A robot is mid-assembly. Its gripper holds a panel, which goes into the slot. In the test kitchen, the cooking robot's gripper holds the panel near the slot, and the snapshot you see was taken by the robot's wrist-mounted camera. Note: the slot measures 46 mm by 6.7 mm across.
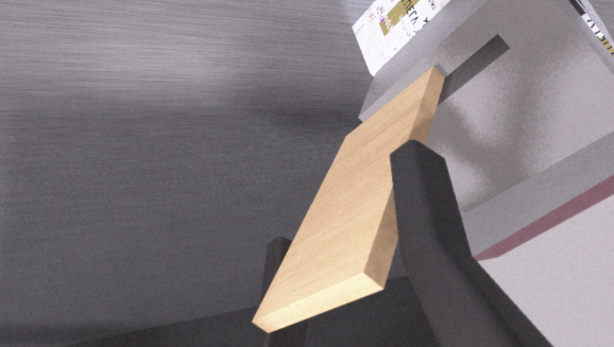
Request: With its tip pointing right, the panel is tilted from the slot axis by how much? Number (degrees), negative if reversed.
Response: +4
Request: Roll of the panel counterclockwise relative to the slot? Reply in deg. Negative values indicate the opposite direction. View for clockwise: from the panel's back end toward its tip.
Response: -1
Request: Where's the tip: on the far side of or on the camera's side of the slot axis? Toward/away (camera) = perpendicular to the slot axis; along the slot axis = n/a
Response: Far side
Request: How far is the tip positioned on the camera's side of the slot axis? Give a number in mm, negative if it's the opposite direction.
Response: -7.3
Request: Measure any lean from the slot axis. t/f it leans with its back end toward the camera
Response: false
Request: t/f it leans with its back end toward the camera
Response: false
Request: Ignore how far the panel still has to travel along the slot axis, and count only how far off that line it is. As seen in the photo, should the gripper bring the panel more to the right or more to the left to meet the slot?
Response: It should bring it more to the right.
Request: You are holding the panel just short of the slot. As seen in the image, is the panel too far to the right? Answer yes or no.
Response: No
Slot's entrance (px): [449, 85]
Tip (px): [390, 109]
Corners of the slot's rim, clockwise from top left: [397, 117], [497, 33], [510, 48], [409, 128]
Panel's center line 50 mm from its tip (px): [351, 203]
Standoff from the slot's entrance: 10.8 mm
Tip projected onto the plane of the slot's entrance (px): [395, 95]
